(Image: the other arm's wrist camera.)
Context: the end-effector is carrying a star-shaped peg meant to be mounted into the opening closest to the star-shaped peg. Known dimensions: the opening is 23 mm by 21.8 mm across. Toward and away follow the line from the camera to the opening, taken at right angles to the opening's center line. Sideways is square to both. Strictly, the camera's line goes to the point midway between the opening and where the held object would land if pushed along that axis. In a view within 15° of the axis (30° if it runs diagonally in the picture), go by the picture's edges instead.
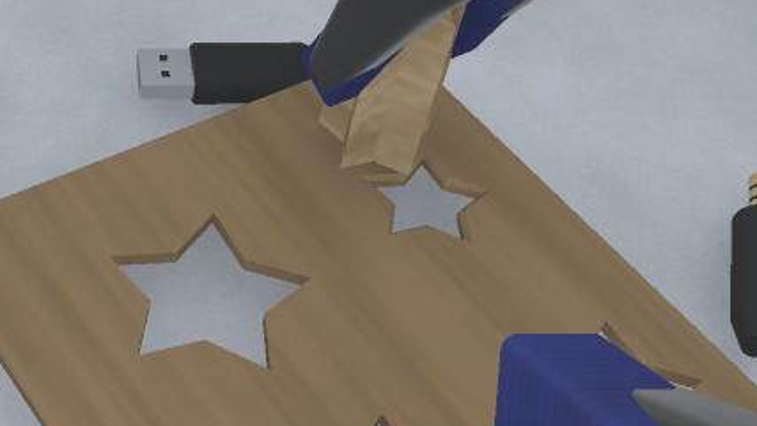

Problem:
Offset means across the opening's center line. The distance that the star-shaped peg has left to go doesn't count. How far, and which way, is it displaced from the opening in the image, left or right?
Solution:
13.9 mm left
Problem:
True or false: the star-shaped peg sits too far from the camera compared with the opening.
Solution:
True
